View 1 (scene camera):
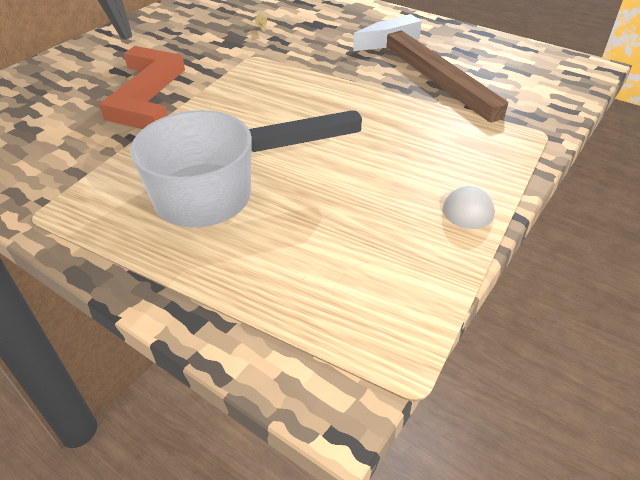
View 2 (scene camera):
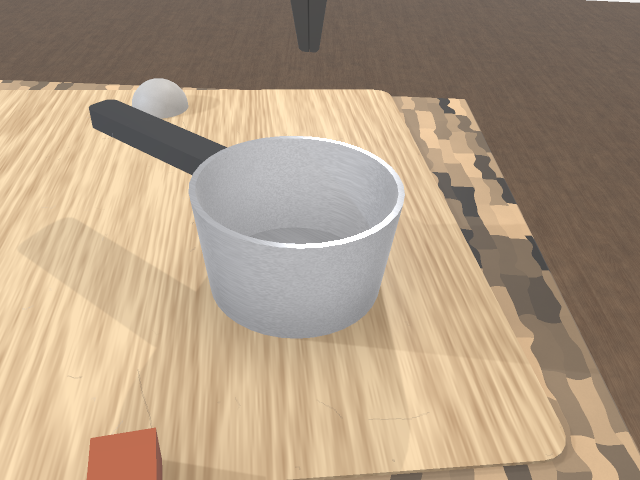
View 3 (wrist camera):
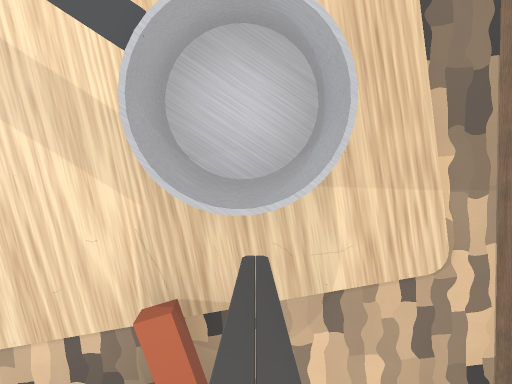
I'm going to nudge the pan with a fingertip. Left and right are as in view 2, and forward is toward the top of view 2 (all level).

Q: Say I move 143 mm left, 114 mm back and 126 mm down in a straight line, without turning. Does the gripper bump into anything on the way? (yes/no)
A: no
